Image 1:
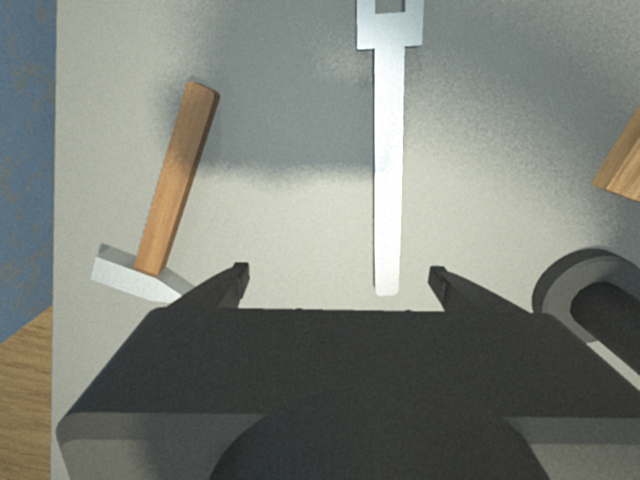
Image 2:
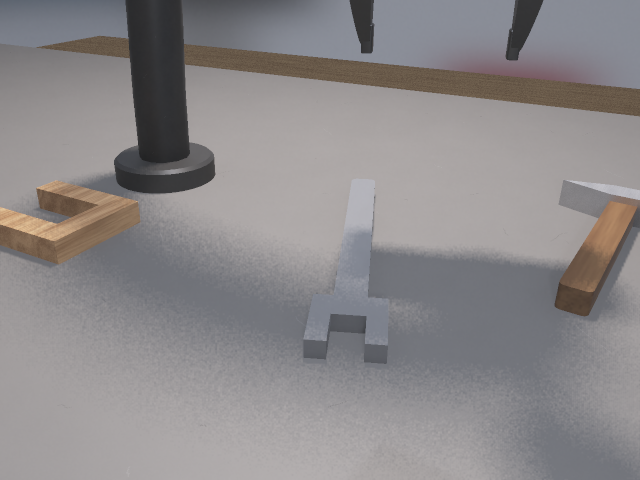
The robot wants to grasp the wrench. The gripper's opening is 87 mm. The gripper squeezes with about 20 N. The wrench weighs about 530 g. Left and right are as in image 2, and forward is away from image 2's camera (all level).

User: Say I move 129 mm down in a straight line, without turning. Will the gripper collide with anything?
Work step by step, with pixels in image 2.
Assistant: Path of the gripper's tip: (437, 55) to (421, 231)
Height above the table: 133 mm to 4 mm
After 121 mm, a finger hits the wrench at (363, 215).
Answer: Yes
